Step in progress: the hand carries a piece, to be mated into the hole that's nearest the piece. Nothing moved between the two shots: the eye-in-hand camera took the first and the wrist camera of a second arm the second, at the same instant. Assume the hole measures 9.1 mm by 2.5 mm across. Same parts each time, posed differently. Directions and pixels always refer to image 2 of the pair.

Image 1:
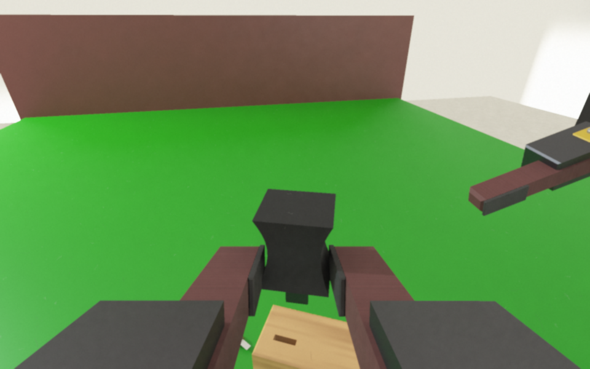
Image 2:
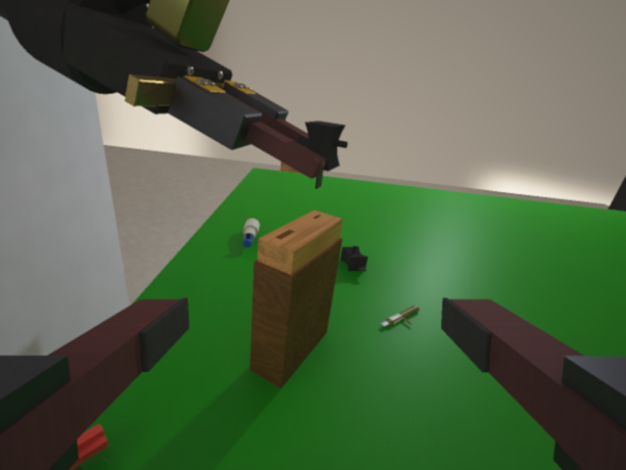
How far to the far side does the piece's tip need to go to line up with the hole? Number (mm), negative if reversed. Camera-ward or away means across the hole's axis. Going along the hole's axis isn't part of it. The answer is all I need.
4.5
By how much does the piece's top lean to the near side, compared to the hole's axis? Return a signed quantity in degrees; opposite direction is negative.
0

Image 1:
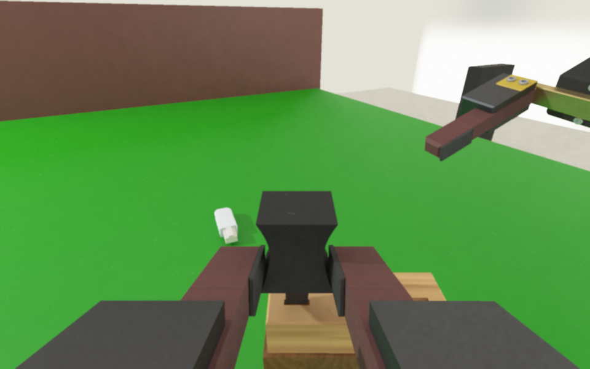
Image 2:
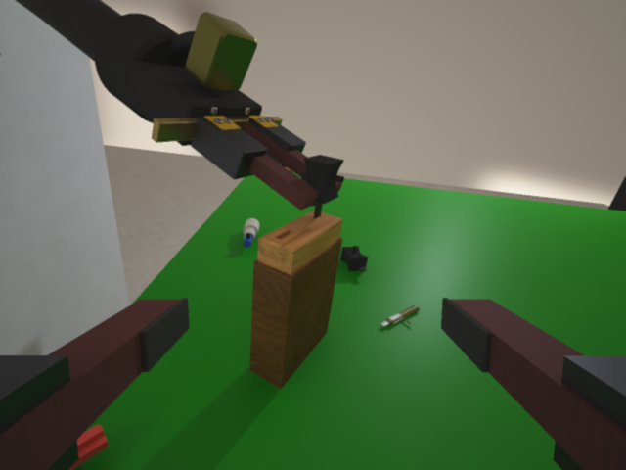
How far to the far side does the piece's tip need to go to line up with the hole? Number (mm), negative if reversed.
0.0
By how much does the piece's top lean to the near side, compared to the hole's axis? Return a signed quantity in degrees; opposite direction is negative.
0

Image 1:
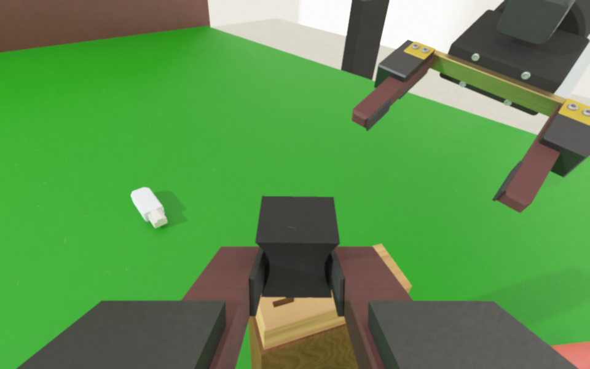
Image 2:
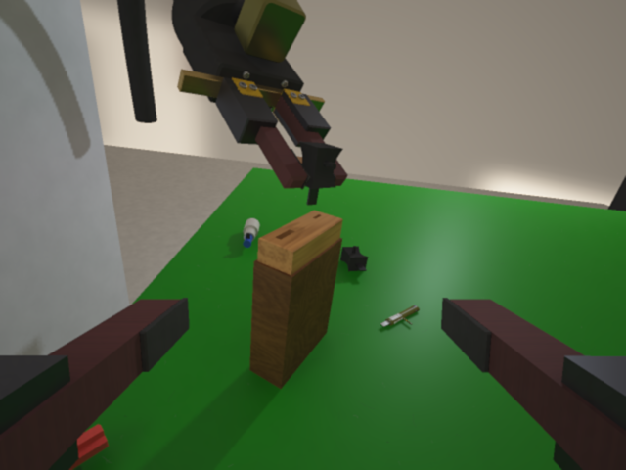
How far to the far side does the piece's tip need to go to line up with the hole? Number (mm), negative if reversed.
0.8
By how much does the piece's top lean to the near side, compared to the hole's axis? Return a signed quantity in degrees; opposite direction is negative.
-2

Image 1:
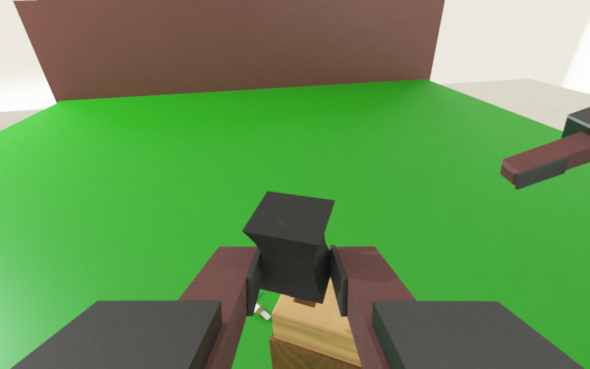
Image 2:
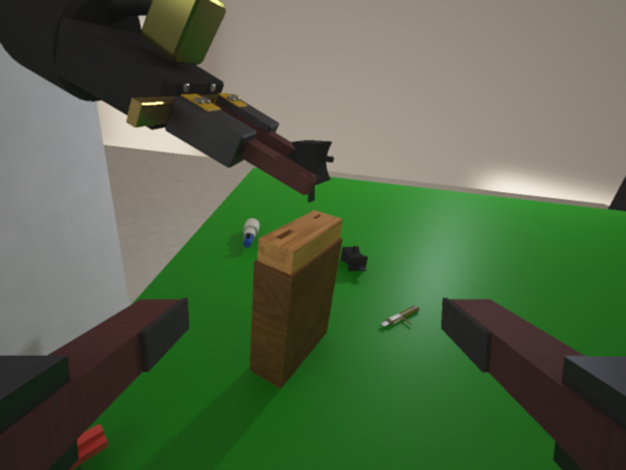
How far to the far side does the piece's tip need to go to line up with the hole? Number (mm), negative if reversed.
-2.3
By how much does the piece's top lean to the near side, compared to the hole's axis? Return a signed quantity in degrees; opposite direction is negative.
-4

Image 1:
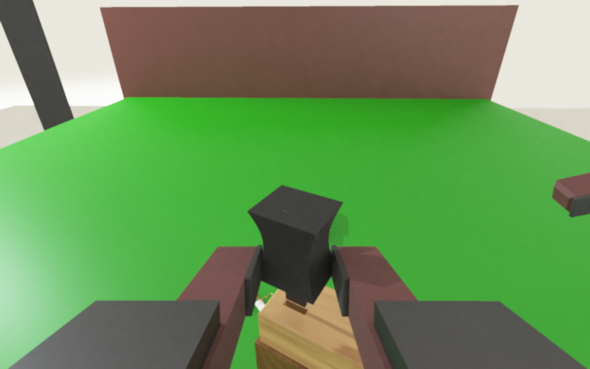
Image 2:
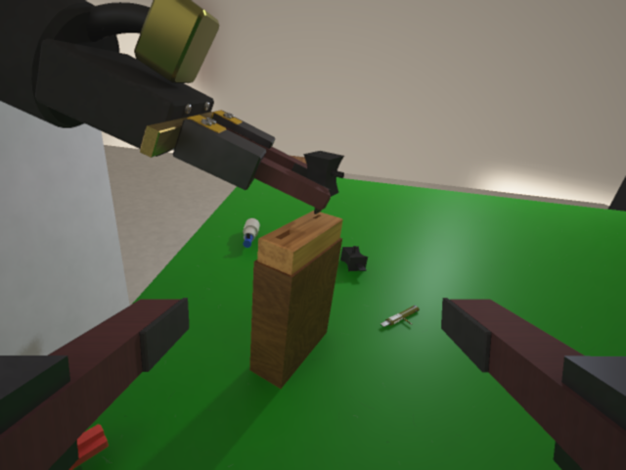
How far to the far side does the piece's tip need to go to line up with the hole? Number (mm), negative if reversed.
0.3
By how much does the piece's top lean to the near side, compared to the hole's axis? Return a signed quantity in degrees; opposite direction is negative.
0
